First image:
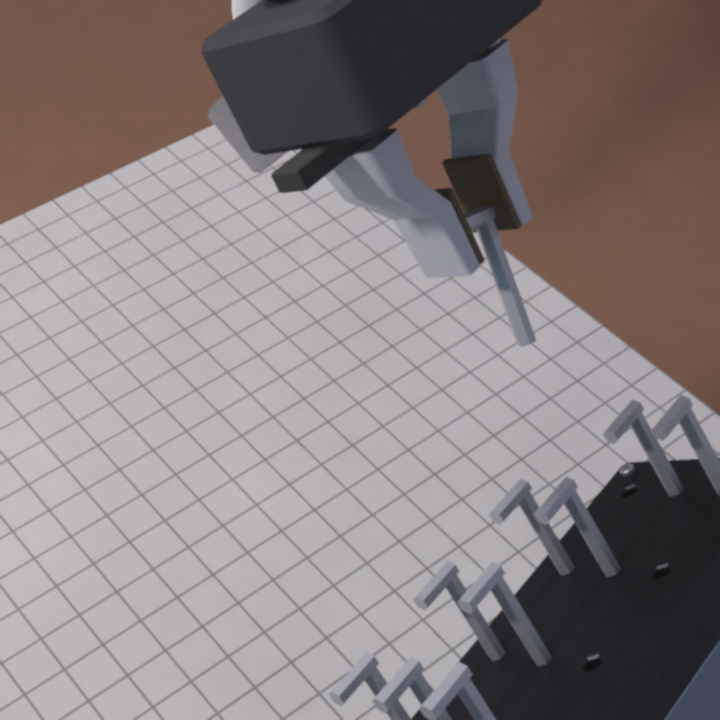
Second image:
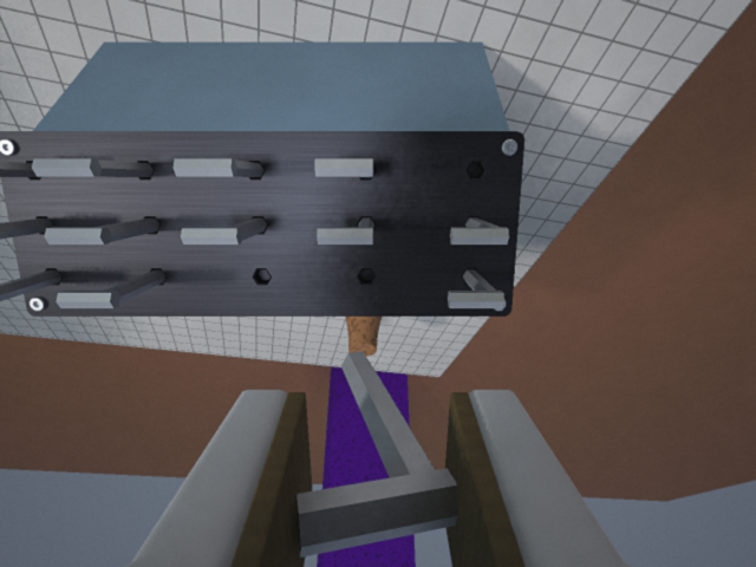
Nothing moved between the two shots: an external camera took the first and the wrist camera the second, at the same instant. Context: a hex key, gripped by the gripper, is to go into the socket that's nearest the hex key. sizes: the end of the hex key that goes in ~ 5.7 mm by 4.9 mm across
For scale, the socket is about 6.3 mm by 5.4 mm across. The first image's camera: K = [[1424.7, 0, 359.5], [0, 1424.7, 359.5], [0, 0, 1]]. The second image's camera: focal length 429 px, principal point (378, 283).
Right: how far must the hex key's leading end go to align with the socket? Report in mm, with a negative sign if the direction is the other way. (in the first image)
1.1
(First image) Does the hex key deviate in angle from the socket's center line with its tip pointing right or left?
left
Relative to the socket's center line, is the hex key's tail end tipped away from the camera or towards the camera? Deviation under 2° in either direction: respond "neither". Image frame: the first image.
away
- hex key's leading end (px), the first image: (527, 343)
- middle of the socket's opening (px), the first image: (661, 571)
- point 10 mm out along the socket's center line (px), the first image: (646, 545)
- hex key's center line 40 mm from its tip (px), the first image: (480, 211)
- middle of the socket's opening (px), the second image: (366, 276)
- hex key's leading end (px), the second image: (355, 363)
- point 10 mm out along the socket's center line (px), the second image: (365, 283)
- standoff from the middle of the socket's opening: 84.3 mm
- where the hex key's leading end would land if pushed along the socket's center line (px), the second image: (366, 272)
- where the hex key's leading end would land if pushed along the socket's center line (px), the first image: (657, 571)
